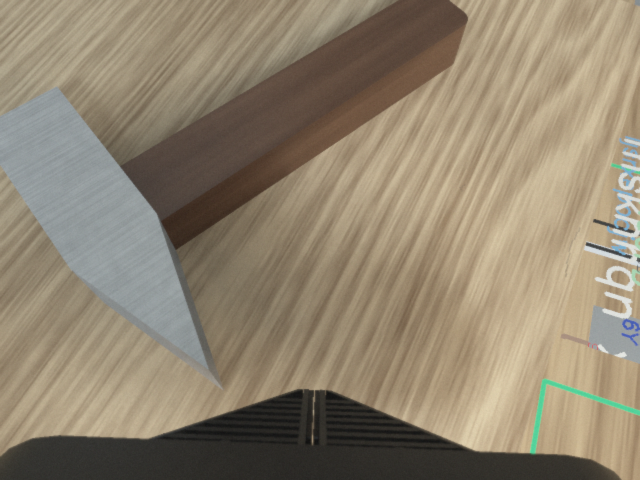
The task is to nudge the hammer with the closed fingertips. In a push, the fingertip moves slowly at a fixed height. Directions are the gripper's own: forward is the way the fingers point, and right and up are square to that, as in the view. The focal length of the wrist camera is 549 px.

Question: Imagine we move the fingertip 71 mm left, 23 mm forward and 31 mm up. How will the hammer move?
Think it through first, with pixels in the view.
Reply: The push goes from (314, 398) to (94, 265).
In the view, it goes mostly left.
The center of mass is at (118, 210). Projected to the push's height, it's at (115, 205).
The push's line passes below the center of mass.
Pushing left, below the center of mass, turns it clockwise.
Answer: It slides, and turns clockwise by about 35° (seen from above).
